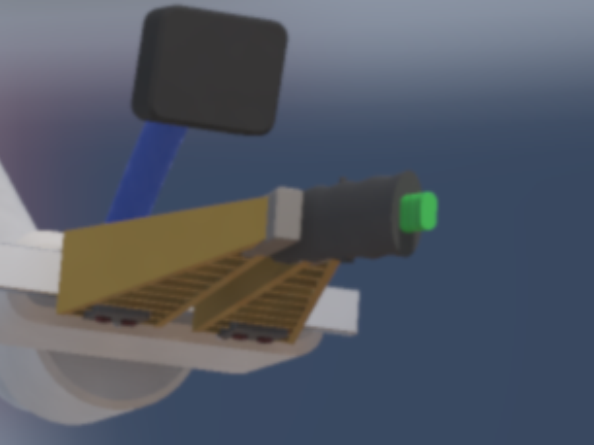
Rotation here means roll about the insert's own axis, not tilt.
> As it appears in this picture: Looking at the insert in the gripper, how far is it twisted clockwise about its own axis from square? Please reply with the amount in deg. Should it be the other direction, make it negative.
-4
